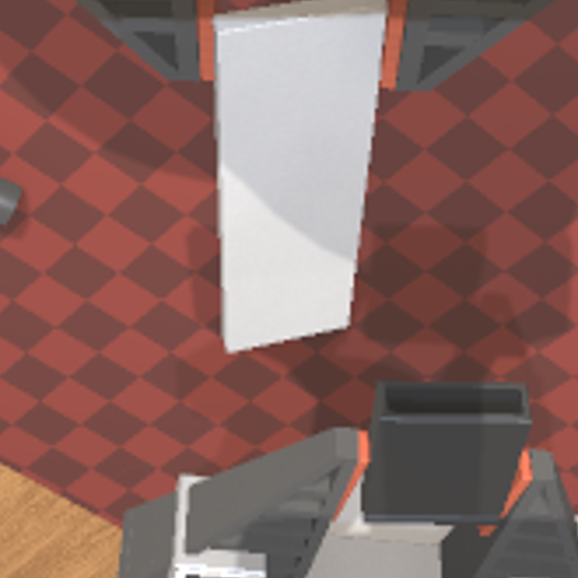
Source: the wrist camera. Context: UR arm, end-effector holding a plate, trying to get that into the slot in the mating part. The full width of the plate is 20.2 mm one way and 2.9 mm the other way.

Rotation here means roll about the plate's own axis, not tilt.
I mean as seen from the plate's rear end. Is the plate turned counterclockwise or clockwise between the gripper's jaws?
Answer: Counterclockwise
